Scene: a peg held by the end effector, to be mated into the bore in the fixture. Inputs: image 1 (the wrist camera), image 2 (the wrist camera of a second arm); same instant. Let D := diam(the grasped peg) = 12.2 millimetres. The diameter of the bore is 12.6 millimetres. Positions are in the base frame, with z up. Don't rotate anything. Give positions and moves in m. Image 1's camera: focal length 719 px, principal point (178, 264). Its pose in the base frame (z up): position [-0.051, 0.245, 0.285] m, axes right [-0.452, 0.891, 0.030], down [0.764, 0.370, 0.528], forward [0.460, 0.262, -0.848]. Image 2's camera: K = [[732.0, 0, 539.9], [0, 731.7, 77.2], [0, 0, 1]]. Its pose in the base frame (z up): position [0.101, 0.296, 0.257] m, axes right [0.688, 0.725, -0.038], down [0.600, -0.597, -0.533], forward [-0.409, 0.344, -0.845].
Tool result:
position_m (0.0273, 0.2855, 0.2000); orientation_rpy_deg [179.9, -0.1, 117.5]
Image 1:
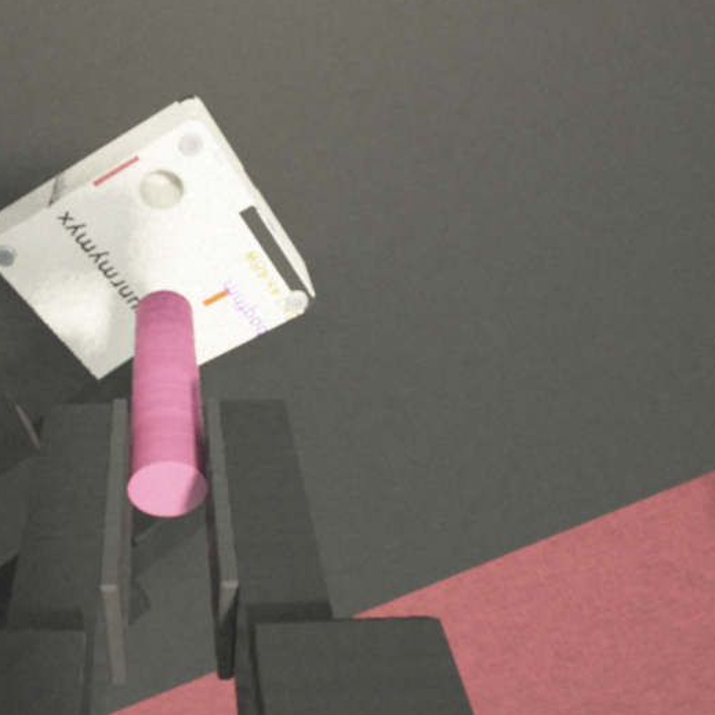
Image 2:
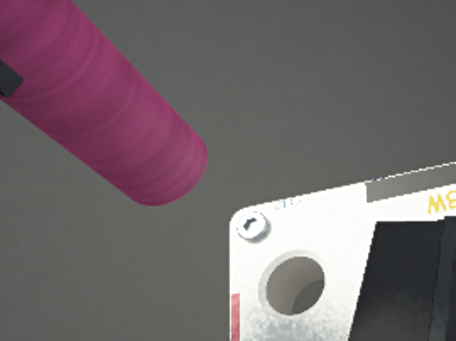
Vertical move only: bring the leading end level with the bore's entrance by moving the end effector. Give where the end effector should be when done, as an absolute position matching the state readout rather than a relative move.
(0.0273, 0.2855, 0.1426)
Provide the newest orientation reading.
[179.9, -0.1, 117.5]
